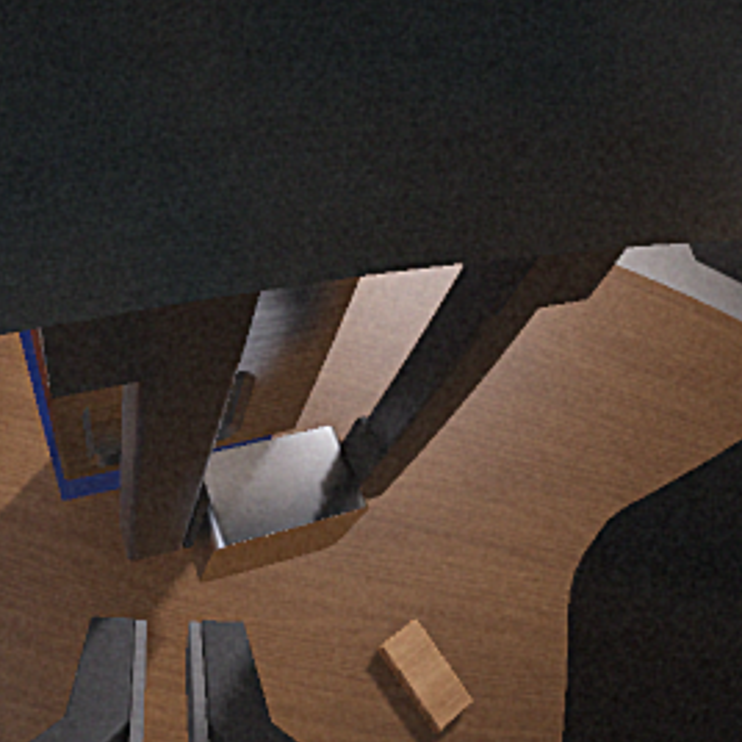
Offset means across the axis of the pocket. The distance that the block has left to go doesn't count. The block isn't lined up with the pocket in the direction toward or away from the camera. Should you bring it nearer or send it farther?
Nearer
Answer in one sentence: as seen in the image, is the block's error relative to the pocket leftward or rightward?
Its error is rightward.
